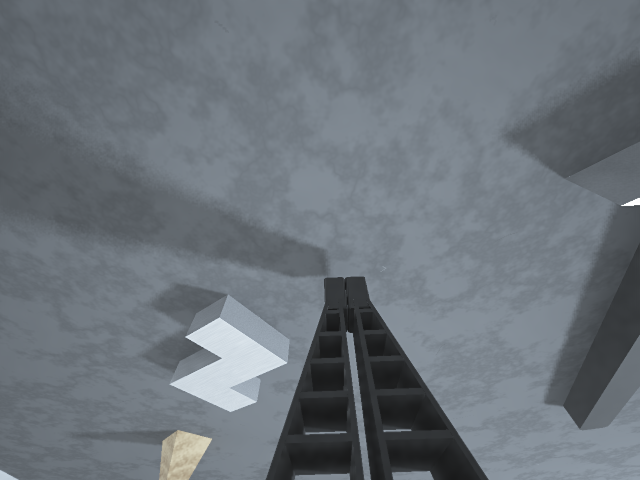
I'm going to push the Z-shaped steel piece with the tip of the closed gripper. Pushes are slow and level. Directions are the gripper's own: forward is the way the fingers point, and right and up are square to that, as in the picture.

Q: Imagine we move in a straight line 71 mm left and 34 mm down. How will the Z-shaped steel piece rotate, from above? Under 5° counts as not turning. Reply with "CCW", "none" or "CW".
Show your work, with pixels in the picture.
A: The push goes from [344, 289] to [223, 334].
In the picture, it goes mostly left.
The center of mass is at [229, 362]. Projected to the push's height, it's at [228, 367].
The push's line passes above the center of mass.
Pushing left, above the center of mass, turns it counterclockwise.
Answer: CCW
